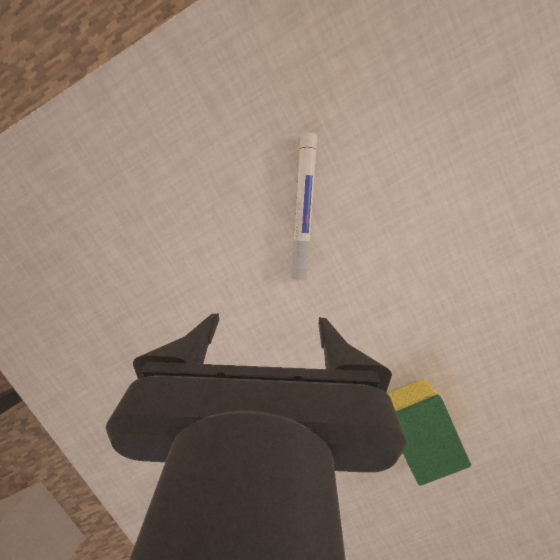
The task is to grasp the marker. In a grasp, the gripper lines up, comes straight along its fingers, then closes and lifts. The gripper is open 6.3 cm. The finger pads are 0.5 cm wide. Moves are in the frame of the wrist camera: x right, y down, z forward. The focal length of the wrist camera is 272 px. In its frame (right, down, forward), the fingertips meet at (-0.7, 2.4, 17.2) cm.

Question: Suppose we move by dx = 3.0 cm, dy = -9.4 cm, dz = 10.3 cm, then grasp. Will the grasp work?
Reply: Yes

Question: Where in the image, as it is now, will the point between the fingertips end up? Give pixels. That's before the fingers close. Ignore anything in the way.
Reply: (302, 211)

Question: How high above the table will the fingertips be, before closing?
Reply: 0.7 cm

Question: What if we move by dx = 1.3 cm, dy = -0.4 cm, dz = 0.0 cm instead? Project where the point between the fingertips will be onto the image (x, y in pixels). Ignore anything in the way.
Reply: (289, 312)

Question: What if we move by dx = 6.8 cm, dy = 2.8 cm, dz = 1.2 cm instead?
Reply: (370, 356)

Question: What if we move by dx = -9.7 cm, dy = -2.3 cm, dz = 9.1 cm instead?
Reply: (172, 281)

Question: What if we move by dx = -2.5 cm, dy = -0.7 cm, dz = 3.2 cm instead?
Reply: (237, 303)
